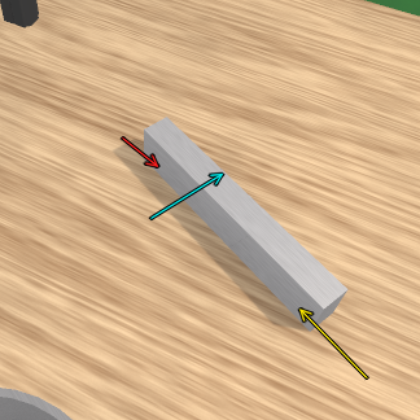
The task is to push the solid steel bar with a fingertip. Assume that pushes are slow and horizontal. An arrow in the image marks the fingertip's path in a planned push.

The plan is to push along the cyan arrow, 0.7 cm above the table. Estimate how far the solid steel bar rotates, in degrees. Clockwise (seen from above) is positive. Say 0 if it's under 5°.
27
